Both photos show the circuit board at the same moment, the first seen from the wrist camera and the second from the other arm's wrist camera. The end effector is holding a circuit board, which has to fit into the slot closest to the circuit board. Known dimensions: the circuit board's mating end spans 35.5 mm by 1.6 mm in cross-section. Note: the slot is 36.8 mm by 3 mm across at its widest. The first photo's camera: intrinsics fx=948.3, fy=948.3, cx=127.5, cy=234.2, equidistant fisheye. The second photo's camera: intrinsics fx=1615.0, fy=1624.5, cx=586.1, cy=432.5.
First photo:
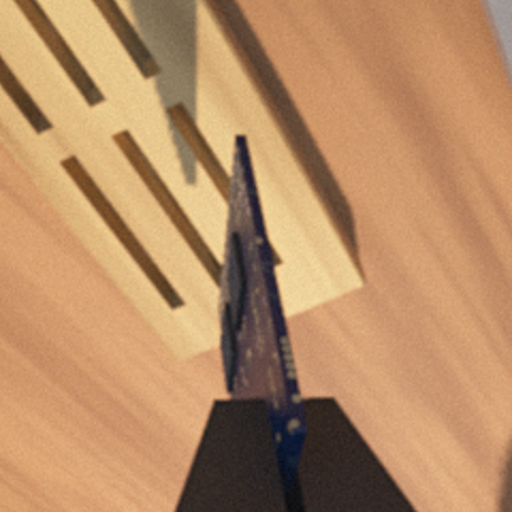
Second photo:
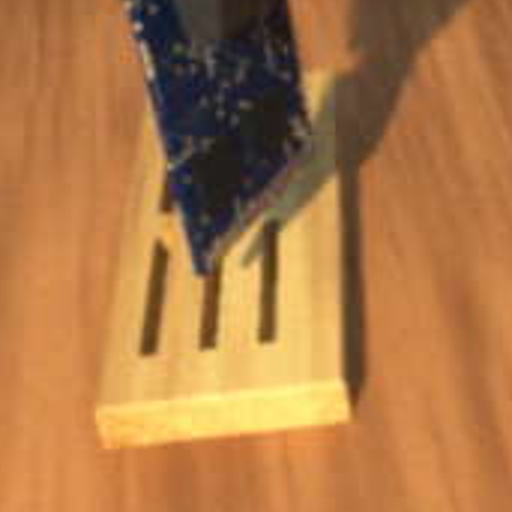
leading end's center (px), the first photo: (230, 228)
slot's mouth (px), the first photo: (228, 191)
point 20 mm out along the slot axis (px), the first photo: (240, 274)
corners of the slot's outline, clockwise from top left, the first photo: (164, 109), (181, 101), (284, 263), (268, 270)
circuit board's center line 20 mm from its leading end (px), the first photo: (248, 330)
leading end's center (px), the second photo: (258, 214)
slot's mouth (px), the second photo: (269, 278)
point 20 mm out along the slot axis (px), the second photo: (248, 175)
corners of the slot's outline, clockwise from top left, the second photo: (262, 221), (279, 219), (275, 342), (257, 344)
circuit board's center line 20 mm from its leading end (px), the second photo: (236, 110)
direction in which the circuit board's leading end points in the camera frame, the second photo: [0.03, 0.71, 0.70]
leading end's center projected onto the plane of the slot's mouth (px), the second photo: (270, 272)
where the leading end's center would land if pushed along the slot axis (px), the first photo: (224, 183)

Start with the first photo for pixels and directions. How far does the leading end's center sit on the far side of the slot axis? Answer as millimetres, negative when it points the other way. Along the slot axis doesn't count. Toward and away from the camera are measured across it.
-1.7

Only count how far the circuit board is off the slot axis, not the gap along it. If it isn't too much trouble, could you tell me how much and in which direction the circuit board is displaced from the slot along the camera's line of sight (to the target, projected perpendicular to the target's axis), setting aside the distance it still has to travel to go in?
1.7 mm toward the camera

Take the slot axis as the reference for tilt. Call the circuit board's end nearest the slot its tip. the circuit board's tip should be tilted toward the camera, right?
no

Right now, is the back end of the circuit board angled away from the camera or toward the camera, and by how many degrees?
Away from the camera, 5 degrees

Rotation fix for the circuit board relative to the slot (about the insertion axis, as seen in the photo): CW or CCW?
CCW

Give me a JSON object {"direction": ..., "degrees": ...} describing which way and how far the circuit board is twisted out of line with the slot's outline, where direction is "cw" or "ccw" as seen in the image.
{"direction": "cw", "degrees": 30}

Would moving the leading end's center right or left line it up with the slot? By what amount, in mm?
0.5 mm right
